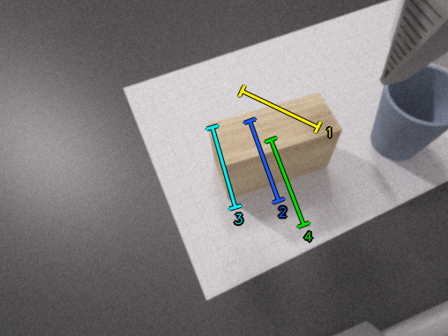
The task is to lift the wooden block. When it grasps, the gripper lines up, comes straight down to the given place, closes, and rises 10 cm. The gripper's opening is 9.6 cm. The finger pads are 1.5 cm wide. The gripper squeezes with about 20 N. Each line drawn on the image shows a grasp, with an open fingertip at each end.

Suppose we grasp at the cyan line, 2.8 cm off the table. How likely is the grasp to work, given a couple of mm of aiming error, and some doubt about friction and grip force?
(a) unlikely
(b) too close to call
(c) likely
c
